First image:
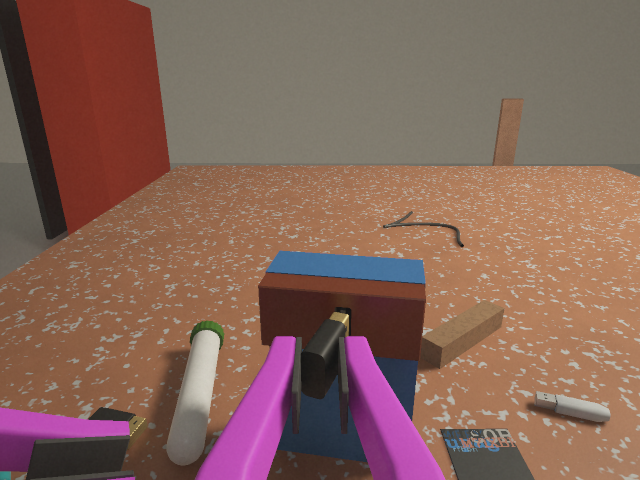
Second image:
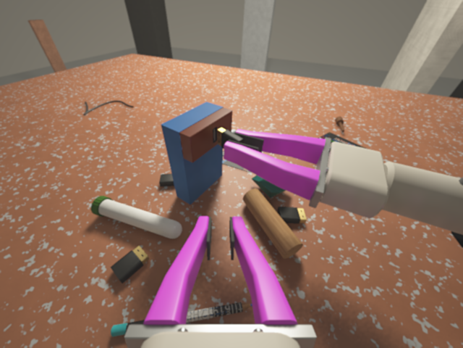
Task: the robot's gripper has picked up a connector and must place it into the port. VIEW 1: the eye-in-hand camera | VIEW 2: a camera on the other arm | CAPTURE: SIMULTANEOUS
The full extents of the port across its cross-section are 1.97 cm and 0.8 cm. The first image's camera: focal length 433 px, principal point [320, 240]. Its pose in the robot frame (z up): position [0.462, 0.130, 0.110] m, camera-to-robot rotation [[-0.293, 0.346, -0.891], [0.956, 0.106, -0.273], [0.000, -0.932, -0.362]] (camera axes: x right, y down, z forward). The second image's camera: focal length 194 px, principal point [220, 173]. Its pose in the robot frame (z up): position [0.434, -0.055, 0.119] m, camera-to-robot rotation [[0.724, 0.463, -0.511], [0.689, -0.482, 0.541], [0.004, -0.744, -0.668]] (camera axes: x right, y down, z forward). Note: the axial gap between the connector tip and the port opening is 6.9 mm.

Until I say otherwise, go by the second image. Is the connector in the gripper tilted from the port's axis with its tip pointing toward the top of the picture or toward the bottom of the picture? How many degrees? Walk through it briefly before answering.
Tip at [219, 136]
10 mm back along its center line: [225, 139]
If it were straight, that would be at [226, 138]
The difference has a component of 1.1 px toward the bottom of the picture
At about 0.88 px/mm, that's 1.1 / 0.88 = 1.2 mm
Its rear end leans asin(1.2 / 10) = 7° that way, so its tip points toward the top of the picture
So: up, 7°
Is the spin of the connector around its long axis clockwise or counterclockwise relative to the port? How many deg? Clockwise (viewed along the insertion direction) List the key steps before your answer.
Across its tip, its midline runs from [219, 143] to [219, 128]
Matched to the port, that would run from [219, 143] to [219, 128]
So it's rolled about 0°
So: 0°
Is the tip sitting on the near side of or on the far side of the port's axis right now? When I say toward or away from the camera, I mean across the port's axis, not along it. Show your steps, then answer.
The second image: tip at [219, 136], port at [215, 135]
The first image: tip at [340, 331], port at [342, 325]
Let g be the gap along the axis, d the offset away from the second image's camera, and s the offset downward in the second image
s ≈ -0.9 mm
In the second image it looks 5.4 mm out along the axis: 0.85 g + 0.53 d = 5.4
In the first image it looks -0.2 mm across the axis (right is positive): 0.89 d - 0.46 s = -0.2
Solving: g = 6.8 mm, d = -0.7 mm
So: near side
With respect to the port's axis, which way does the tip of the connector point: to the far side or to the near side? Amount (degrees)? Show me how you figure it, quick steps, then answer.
If it were straight, the connector would be seen about 59° from end-on
It's seen about 50° from end-on
Its rear end leans 59 - 50 = 9° to the near side, so its tip points to the far side
So: far side, 9°
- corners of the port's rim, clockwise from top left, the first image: [334, 306], [351, 308], [350, 343], [334, 342]
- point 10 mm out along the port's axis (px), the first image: [339, 337]
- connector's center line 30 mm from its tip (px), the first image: [316, 370]
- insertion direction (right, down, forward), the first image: [0.17, -0.36, 0.92]
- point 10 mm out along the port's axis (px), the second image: [221, 137]
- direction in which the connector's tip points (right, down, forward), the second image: [-0.67, -0.50, 0.55]
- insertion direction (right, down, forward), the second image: [-0.81, -0.40, 0.44]
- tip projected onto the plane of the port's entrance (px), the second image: [214, 134]
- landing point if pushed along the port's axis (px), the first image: [342, 323]
